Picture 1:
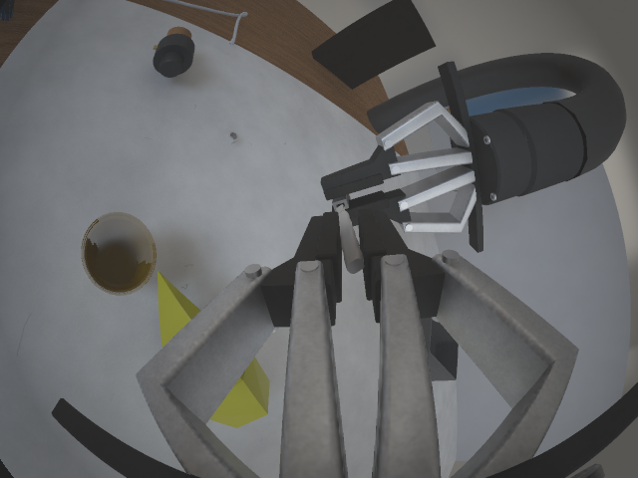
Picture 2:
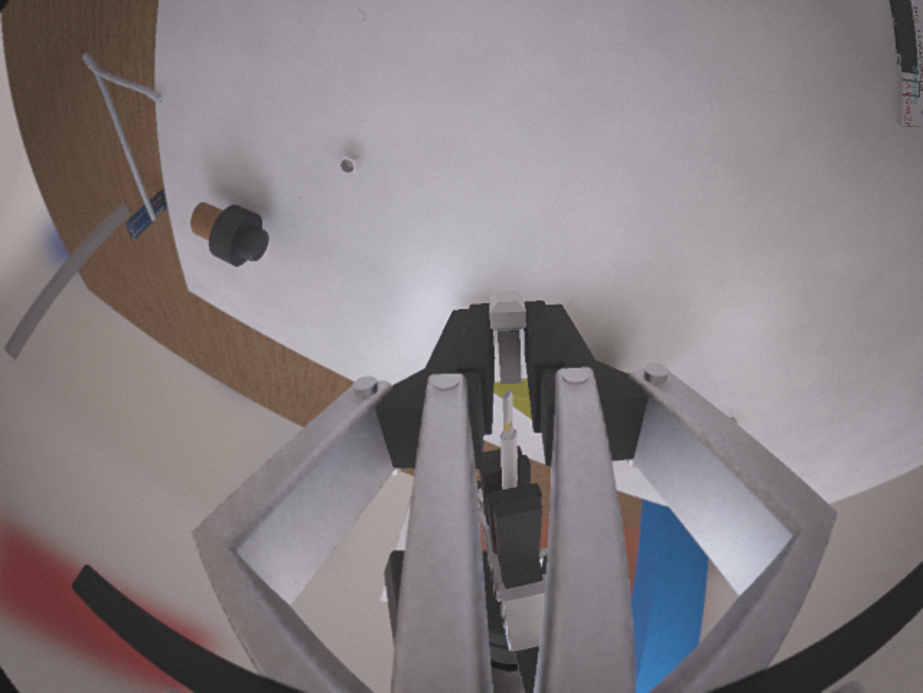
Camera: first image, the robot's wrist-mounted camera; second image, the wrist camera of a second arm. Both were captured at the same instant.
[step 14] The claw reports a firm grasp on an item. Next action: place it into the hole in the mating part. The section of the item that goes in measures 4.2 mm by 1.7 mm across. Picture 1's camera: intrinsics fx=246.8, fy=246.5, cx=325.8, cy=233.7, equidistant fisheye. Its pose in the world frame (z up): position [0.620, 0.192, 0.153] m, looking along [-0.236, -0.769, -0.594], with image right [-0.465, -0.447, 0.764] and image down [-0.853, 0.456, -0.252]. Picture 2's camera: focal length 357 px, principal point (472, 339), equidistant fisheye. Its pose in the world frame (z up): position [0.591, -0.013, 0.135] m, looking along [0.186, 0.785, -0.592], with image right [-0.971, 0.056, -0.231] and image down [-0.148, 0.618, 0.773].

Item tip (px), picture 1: (339, 207)
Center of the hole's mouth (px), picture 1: (340, 205)
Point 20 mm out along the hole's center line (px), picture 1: (340, 218)
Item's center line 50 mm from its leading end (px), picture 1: (351, 249)
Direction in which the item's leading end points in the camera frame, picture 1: [-0.03, -0.40, 0.92]
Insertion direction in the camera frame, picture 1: [0.05, -0.43, 0.90]
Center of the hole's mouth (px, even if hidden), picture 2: (510, 375)
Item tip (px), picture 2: (507, 394)
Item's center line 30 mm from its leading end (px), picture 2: (509, 468)
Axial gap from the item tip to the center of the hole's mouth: 0.0065 m
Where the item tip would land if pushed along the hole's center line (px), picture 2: (506, 375)
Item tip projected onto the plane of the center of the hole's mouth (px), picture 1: (339, 203)

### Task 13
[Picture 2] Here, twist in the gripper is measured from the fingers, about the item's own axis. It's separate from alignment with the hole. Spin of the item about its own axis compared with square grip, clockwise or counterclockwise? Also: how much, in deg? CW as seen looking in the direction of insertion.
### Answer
Can't tell exactly from this view: somewhere between 7.0 degrees counterclockwise and 39.0 degrees counterclockwise. I'd look again from closer, or from another side.

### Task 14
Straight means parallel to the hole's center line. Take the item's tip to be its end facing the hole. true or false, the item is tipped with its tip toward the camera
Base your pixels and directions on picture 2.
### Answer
false

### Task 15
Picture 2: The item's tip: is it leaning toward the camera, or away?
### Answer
away

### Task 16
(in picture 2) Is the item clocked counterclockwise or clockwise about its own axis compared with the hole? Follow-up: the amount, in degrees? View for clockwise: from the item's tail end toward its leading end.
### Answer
Unclear from this view: somewhere between 3.0 degrees counterclockwise and 35.0 degrees counterclockwise. I'd look again from closer, or from another side.
